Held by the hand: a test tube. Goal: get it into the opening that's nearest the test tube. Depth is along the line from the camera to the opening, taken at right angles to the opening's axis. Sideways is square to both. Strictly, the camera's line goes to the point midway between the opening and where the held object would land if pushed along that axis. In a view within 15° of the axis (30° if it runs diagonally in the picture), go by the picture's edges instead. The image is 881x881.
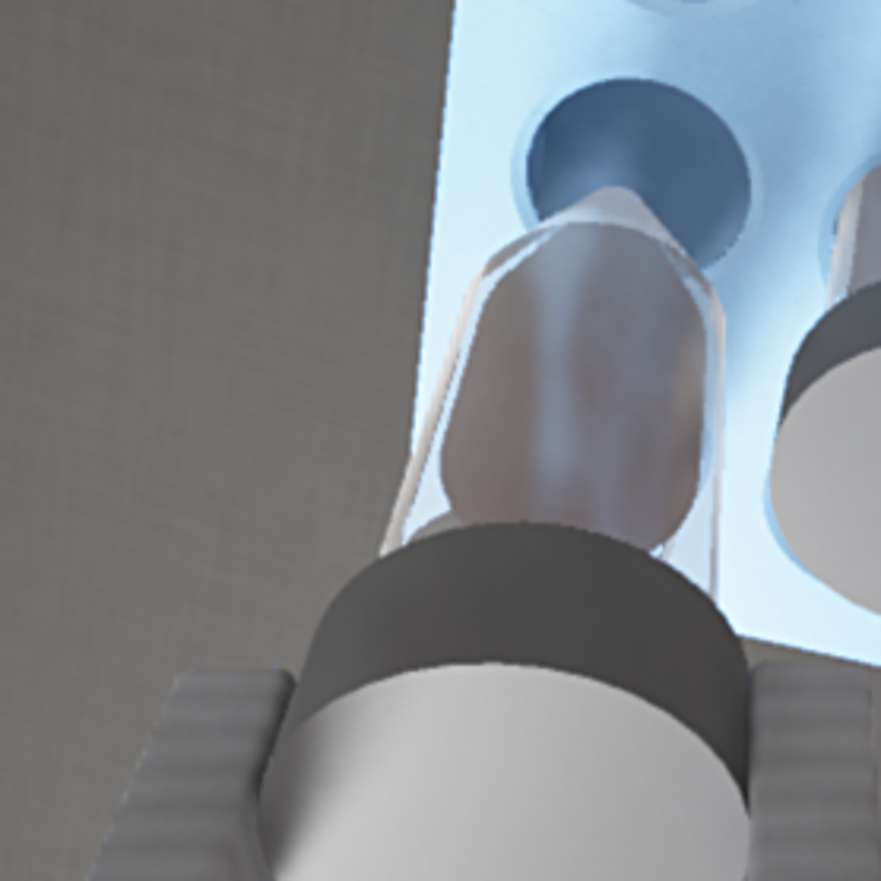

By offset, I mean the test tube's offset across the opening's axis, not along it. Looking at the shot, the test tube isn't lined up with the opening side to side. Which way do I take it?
Right
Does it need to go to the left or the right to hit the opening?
right
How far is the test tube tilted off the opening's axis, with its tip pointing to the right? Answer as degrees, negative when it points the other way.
-8
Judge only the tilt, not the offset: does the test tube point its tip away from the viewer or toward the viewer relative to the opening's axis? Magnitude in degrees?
0 deg
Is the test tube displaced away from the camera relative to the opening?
No
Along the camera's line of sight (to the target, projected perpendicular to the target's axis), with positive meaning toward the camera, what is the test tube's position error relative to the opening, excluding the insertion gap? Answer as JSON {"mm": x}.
{"mm": 0.7}
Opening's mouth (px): [635, 187]
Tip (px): [615, 211]
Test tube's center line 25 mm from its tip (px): [591, 345]
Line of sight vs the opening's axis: 29 deg
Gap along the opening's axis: 8.3 mm
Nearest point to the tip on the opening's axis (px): [621, 220]
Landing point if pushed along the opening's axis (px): [630, 179]
